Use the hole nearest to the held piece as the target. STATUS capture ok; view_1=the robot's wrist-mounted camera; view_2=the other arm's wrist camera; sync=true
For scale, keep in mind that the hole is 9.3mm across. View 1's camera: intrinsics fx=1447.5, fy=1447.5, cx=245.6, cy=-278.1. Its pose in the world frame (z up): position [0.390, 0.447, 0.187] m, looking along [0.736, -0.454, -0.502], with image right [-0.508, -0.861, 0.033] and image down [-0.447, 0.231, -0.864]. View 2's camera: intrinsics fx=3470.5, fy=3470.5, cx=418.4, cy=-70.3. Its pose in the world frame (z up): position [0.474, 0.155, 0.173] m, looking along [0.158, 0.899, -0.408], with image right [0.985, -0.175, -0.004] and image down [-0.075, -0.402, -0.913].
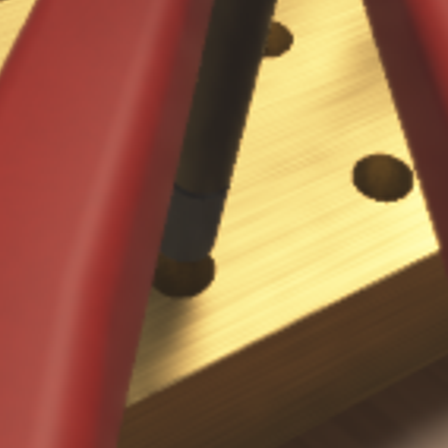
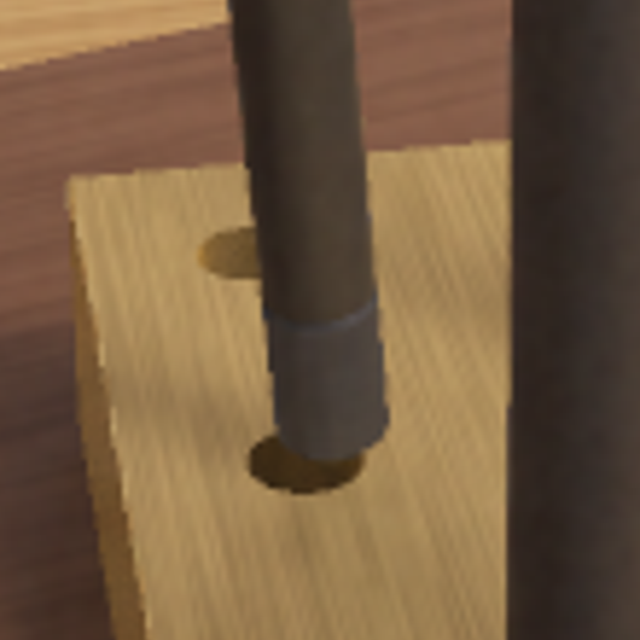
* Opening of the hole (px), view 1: (181, 269)
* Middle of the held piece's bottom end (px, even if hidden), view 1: (182, 239)
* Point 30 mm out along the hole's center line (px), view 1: (184, 106)
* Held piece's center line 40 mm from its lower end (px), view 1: (234, 19)
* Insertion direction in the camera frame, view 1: [-0.03, 0.86, 0.50]
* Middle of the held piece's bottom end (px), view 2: (333, 432)
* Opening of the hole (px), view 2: (305, 460)
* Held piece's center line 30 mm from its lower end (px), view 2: (300, 113)
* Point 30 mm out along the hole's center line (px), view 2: (298, 116)
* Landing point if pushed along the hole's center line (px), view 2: (334, 466)
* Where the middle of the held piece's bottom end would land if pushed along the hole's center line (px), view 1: (182, 255)

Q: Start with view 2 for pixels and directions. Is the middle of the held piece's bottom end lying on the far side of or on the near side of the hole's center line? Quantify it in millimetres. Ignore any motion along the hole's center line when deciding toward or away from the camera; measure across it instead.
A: Near side, 1 mm

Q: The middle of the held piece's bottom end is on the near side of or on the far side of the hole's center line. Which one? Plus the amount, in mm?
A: Near side, 1 mm

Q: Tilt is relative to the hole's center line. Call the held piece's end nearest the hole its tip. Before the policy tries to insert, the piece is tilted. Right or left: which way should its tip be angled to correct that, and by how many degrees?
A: Left, 4 degrees

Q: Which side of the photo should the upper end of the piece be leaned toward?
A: The right.

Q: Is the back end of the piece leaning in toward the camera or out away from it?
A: toward

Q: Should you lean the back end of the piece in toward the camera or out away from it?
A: away

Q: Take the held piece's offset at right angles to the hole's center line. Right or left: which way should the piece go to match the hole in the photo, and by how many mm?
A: Left, 2 mm

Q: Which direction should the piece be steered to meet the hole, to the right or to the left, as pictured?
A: It should be steered to the left.
